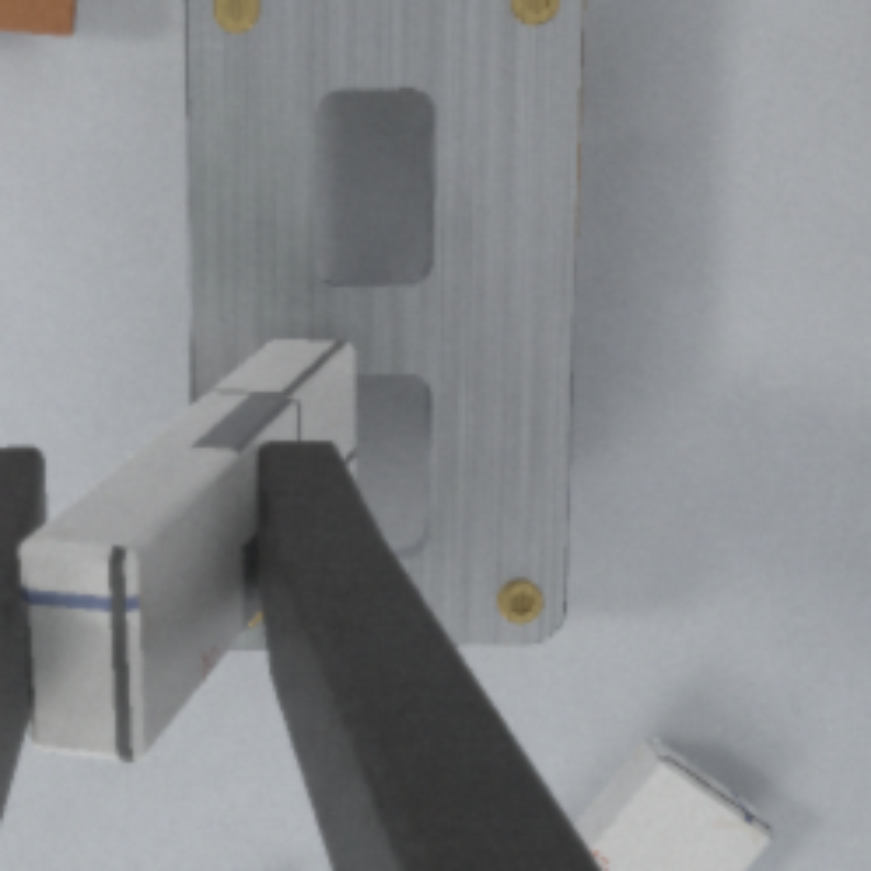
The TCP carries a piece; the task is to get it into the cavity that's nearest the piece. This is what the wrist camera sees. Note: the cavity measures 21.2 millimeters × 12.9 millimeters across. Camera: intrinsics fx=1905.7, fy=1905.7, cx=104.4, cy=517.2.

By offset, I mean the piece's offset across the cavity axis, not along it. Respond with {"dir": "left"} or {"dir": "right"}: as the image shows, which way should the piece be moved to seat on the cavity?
{"dir": "right"}

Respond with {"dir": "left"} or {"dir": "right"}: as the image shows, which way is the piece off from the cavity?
{"dir": "left"}

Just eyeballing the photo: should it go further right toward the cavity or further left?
It should go further right.

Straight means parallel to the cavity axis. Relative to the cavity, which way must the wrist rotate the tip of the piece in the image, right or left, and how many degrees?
Left, 19.3 degrees

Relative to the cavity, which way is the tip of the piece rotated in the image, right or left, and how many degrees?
Right, 19.3 degrees

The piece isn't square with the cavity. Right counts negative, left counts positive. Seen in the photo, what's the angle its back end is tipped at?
19.3°

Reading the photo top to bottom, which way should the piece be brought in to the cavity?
Toward the bottom

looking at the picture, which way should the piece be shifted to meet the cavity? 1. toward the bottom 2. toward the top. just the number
1

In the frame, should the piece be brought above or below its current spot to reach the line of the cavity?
Below

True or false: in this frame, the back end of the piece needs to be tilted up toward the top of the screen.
True

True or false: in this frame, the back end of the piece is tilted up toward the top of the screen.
False
